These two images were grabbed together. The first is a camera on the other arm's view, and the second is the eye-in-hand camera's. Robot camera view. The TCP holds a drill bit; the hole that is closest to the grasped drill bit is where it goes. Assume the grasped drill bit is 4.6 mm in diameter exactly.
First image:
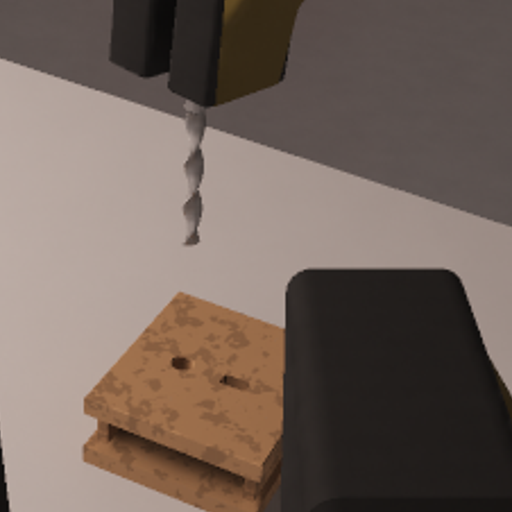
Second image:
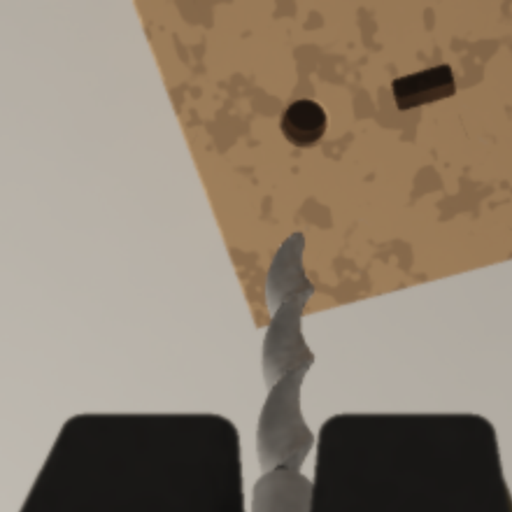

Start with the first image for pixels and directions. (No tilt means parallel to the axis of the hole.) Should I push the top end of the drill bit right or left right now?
Right
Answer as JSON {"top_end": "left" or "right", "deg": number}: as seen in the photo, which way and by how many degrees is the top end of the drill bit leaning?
{"top_end": "left", "deg": 3}
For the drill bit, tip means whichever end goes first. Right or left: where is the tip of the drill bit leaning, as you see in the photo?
right
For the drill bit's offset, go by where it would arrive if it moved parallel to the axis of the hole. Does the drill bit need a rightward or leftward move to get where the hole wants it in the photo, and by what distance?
Rightward, 0.7 mm
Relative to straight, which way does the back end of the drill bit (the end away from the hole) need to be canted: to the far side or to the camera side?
Far side
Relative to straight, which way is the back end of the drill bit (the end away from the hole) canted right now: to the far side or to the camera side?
Camera side
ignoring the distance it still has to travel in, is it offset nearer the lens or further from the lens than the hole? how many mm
nearer the lens, 0.9 mm
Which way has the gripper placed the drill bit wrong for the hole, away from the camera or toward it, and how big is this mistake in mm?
Toward the camera, 0.9 mm.
